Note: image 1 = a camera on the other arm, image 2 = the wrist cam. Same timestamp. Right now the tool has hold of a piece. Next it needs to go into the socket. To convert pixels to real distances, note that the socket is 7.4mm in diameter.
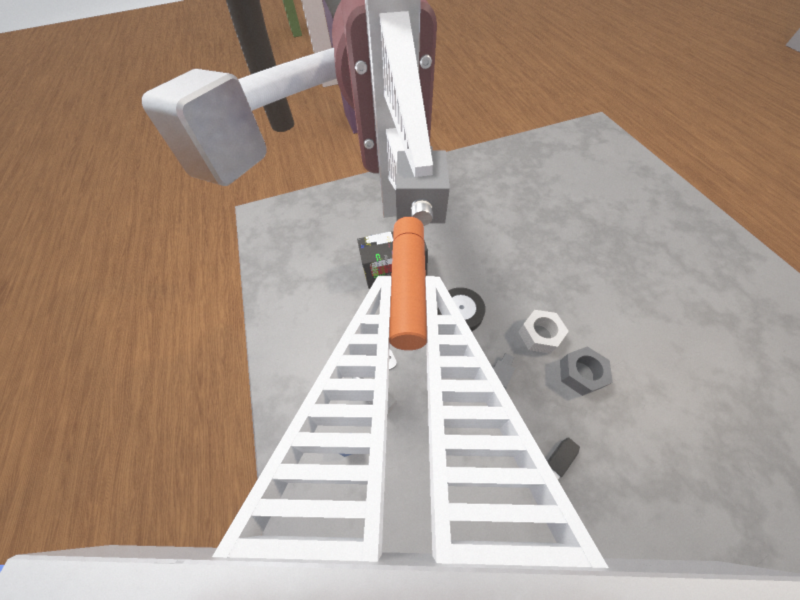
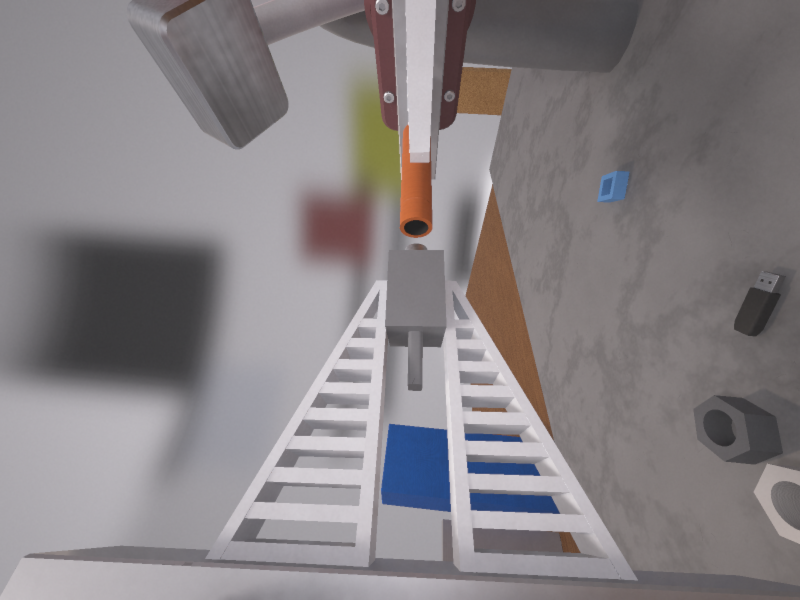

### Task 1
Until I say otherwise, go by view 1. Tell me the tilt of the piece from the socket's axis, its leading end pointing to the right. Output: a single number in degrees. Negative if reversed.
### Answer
-0.1
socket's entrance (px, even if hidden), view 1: (408, 228)
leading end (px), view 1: (422, 218)
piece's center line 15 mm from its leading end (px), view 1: (421, 190)
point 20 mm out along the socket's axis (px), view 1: (408, 190)
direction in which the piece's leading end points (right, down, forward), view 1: [-0.02, 0.83, -0.56]
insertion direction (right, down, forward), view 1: [-0.02, 0.83, -0.56]
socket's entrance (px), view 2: (416, 227)
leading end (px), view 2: (416, 249)
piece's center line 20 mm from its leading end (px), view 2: (415, 309)
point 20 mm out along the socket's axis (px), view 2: (415, 286)
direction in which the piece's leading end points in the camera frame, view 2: [0.03, -0.91, 0.42]
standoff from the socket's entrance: 4.9 mm
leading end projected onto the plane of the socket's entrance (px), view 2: (416, 236)
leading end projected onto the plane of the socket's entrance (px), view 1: (422, 228)
